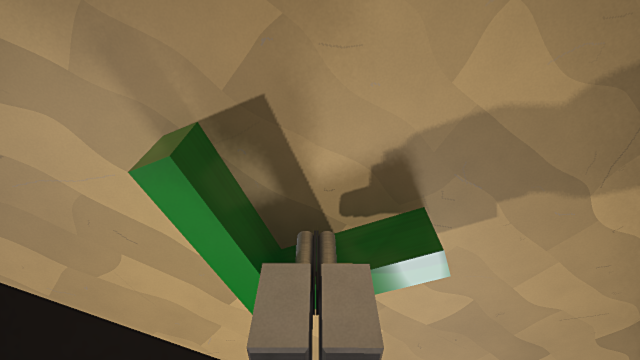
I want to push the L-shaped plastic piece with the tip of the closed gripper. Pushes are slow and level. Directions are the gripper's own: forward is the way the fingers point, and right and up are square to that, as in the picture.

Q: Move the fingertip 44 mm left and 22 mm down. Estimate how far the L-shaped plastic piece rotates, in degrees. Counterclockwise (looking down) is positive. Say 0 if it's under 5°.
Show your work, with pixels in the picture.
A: The push goes from [316, 242] to [225, 274].
In the picture, it goes mostly left.
The center of mass is at [290, 245]. Projected to the push's height, it's at [289, 252].
The push's line passes through the center of mass.
Pushing left, through the center of mass, slides it with almost no turn.
Answer: 0

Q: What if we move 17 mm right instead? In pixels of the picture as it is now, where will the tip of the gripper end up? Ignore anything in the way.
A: [353, 242]
